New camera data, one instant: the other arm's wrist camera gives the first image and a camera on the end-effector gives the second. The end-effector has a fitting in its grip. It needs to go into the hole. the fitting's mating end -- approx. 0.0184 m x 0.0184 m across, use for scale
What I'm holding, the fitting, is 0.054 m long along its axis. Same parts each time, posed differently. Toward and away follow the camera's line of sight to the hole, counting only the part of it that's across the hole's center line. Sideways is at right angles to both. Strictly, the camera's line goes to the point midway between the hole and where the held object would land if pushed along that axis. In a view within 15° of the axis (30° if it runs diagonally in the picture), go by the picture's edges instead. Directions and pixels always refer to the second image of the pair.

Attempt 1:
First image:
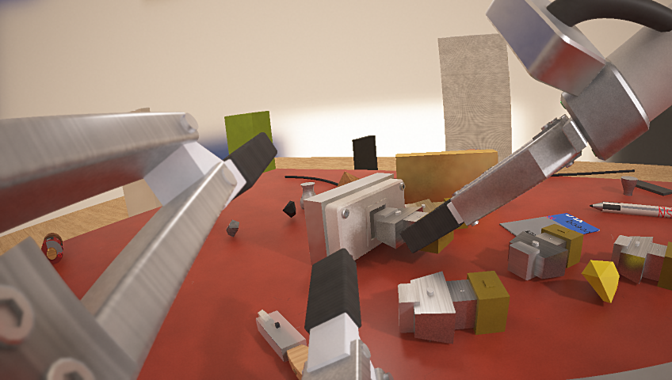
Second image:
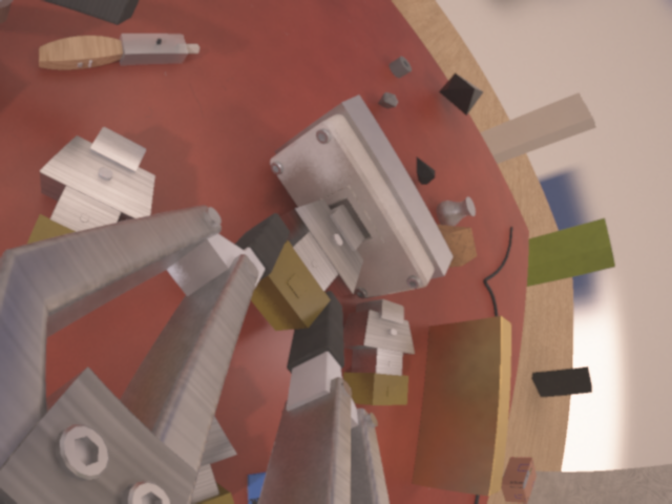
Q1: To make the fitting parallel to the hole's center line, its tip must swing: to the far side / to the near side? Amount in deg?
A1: 0°

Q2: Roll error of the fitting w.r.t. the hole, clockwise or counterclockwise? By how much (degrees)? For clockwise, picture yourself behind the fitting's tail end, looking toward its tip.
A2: 0°

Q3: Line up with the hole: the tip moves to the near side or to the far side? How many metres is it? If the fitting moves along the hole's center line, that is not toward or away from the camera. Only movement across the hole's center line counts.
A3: 0.000 m
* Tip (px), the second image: (340, 226)
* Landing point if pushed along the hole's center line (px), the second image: (342, 224)
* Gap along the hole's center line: 0.002 m

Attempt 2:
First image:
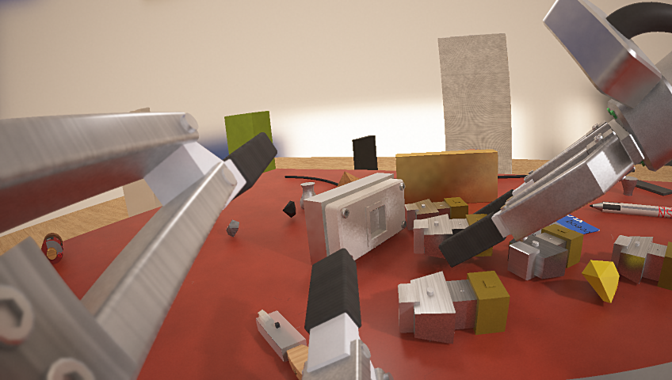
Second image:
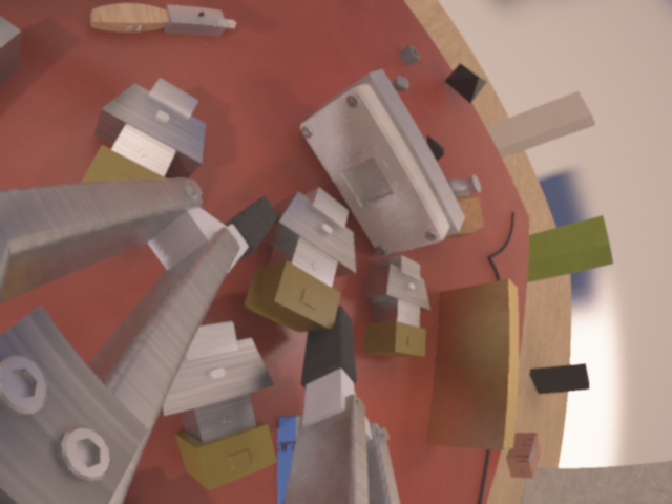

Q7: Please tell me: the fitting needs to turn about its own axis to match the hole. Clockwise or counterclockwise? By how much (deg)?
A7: 1° counterclockwise

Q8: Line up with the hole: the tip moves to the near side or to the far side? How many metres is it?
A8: 0.003 m to the near side
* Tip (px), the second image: (319, 204)
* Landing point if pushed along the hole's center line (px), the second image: (354, 175)
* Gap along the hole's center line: 0.033 m
